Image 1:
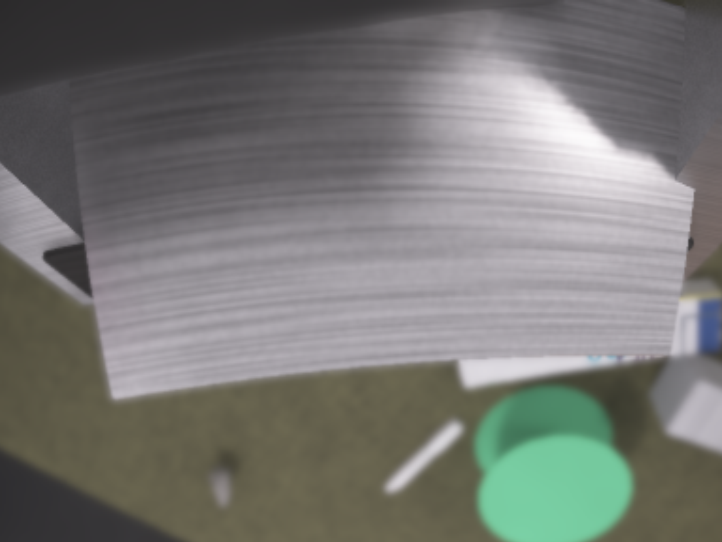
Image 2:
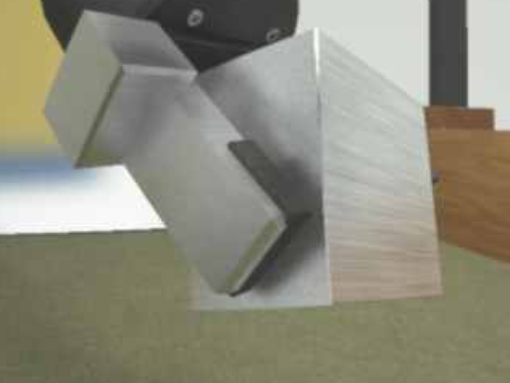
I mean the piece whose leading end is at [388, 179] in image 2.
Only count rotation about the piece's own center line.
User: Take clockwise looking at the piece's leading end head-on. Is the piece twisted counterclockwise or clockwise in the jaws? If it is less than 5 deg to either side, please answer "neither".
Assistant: clockwise
